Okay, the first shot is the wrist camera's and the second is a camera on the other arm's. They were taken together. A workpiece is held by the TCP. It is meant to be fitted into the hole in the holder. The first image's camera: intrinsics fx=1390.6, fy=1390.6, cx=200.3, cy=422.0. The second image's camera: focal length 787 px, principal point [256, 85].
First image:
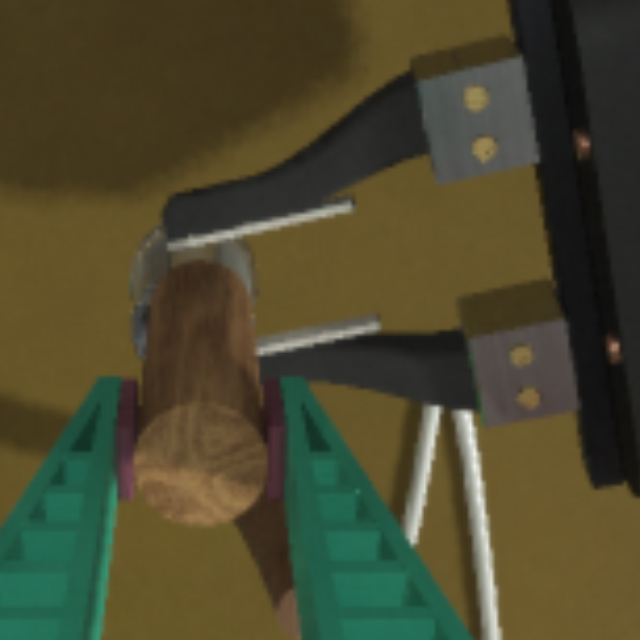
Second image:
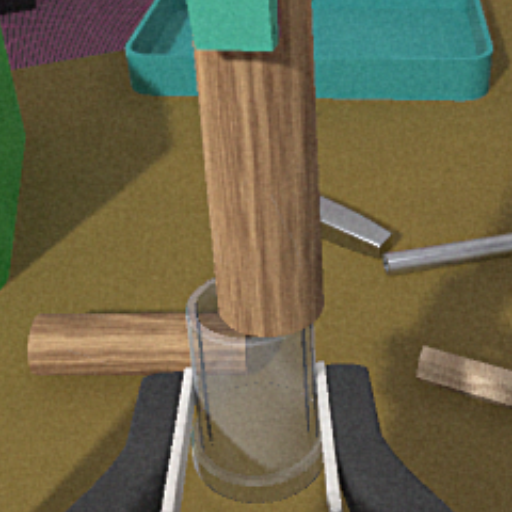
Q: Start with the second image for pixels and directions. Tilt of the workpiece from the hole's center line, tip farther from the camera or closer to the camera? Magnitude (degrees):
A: 0.0°

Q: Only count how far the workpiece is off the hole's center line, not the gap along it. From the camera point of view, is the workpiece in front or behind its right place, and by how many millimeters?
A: In front, 2 mm
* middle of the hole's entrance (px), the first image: [193, 330]
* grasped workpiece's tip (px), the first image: [200, 309]
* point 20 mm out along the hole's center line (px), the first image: [192, 373]
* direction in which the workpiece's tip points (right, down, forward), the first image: [0.00, -0.40, 0.92]
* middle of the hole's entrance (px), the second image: [249, 303]
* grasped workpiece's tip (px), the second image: [271, 303]
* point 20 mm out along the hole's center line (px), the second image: [240, 193]
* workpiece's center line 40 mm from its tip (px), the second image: [254, 64]
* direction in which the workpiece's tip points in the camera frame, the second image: [0.06, 0.94, 0.33]
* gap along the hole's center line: 1 mm
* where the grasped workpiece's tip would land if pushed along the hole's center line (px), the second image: [271, 310]
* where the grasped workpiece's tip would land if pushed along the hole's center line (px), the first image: [200, 306]

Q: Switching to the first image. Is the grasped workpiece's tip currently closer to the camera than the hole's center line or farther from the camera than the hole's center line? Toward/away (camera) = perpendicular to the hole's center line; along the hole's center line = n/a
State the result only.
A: closer

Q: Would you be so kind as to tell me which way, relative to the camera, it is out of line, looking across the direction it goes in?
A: Toward the camera
